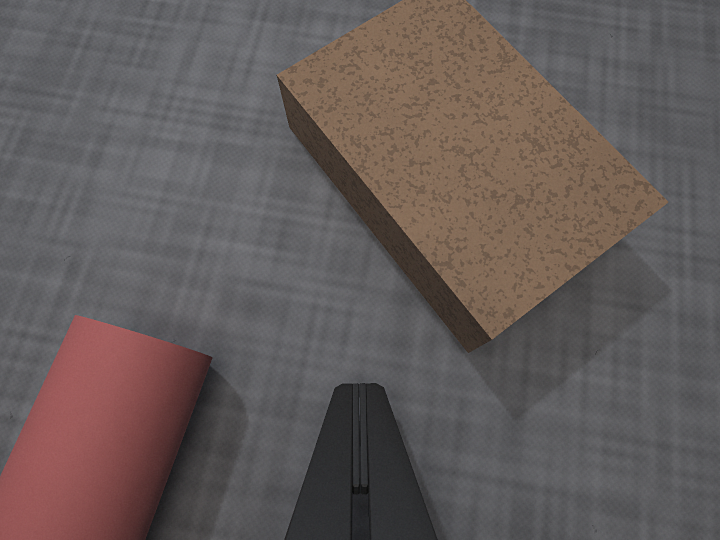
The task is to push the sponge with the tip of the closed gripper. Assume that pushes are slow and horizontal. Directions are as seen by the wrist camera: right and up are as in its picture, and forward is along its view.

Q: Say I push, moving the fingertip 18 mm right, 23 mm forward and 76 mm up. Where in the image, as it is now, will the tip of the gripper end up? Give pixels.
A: [412, 141]

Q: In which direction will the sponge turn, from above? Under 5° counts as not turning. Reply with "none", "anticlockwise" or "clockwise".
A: clockwise

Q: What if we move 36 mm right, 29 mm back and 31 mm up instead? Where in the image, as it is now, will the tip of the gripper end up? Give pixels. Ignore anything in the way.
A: [521, 278]

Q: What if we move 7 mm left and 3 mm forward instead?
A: [333, 384]

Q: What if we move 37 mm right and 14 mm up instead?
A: [487, 339]

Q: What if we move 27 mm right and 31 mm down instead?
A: [455, 496]

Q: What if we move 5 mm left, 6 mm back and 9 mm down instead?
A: [342, 424]
